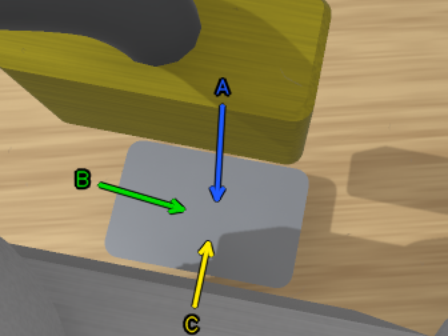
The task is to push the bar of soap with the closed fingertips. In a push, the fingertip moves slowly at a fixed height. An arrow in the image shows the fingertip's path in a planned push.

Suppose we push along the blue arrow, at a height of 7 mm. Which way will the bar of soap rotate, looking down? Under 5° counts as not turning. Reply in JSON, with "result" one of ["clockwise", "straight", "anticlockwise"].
{"result": "straight"}

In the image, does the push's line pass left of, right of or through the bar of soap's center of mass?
Through it

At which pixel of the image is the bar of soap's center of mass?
(212, 216)
